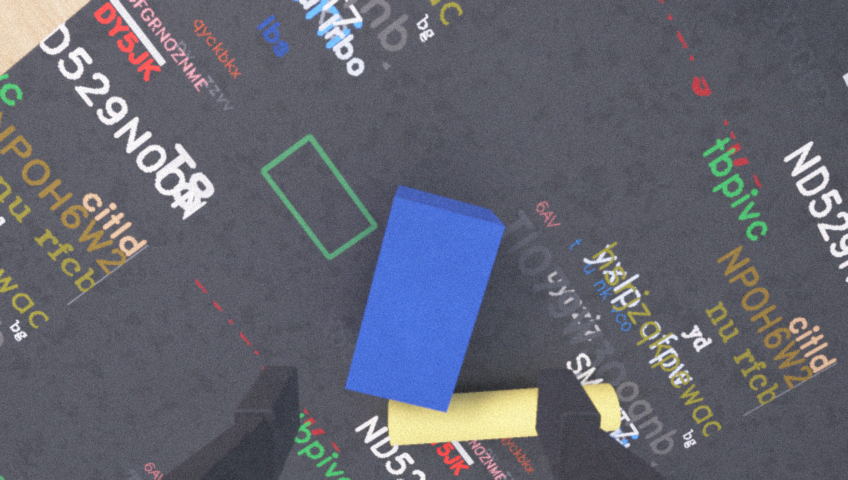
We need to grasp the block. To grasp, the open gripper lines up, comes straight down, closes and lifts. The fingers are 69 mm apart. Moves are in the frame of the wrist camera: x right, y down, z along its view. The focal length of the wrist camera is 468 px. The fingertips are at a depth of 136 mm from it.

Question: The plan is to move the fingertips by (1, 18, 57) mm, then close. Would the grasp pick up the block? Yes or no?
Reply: No

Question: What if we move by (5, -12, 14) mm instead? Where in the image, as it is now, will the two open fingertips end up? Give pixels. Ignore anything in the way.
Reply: (325, 346) and (540, 348)

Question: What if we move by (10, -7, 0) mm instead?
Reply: (333, 373) and (570, 376)

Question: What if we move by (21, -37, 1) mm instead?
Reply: (372, 268) and (607, 271)

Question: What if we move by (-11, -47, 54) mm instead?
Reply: (308, 236) and (478, 238)

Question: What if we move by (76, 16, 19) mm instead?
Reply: (544, 425) and (751, 427)

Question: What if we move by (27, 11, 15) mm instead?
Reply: (395, 416) and (608, 418)

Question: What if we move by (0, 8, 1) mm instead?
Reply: (300, 423) and (536, 425)
